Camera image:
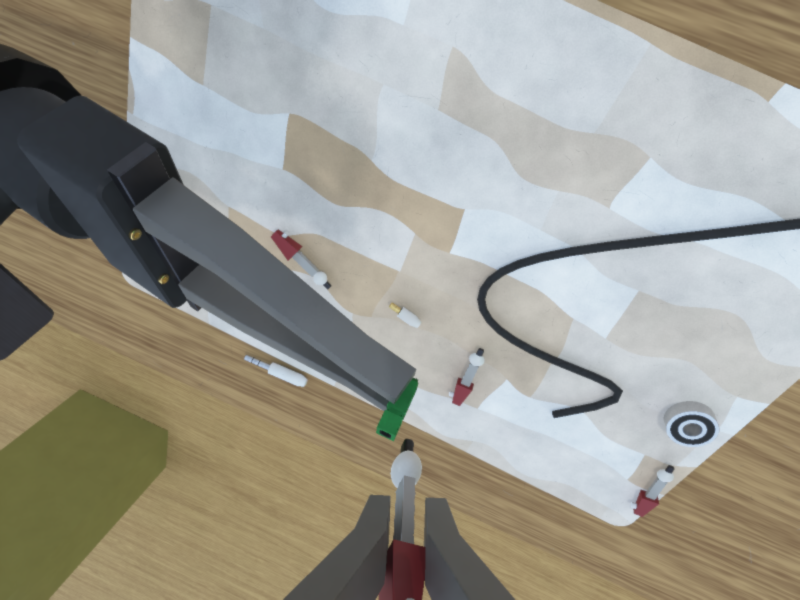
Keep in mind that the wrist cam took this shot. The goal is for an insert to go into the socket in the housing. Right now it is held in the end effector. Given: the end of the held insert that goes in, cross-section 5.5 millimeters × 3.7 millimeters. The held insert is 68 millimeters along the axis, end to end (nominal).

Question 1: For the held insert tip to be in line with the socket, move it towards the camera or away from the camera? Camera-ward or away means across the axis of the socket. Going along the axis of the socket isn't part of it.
away

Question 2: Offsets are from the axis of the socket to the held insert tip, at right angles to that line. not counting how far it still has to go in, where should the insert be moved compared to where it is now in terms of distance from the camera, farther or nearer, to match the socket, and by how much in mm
farther, 8.0 mm

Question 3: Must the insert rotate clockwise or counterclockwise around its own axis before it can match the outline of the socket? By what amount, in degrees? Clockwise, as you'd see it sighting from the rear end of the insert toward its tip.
Unclear from this view: somewhere between 4 deg clockwise and 26 deg counterclockwise. A closer look or another angle would help.

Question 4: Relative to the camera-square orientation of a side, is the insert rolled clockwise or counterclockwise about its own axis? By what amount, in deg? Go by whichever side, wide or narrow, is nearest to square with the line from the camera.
Can't tell exactly from this view: somewhere between 29 deg clockwise and 1 deg counterclockwise. I'd look again from closer, or from another side.

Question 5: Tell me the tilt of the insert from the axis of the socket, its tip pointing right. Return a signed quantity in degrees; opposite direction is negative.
-15

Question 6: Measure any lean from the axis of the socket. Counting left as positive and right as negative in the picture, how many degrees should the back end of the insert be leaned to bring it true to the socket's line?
15°

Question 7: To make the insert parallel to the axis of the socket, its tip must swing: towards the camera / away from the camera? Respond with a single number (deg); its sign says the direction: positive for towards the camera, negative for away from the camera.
31

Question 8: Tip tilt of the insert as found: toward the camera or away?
As found, the tip is tilted 31° away from the camera.

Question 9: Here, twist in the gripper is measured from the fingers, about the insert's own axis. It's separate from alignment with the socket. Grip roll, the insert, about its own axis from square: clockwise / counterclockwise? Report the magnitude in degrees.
Unclear from this view: probably between 35 deg clockwise and 4 deg clockwise. A closer look or another angle would help.
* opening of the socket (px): [385, 434]
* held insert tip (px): [407, 443]
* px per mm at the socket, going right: 2.7
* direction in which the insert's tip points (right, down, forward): [0.05, -0.52, 0.86]
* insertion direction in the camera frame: [0.40, -0.78, 0.48]
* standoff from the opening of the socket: 1.5 mm
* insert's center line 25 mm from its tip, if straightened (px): [377, 512]
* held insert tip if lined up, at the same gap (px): [383, 437]
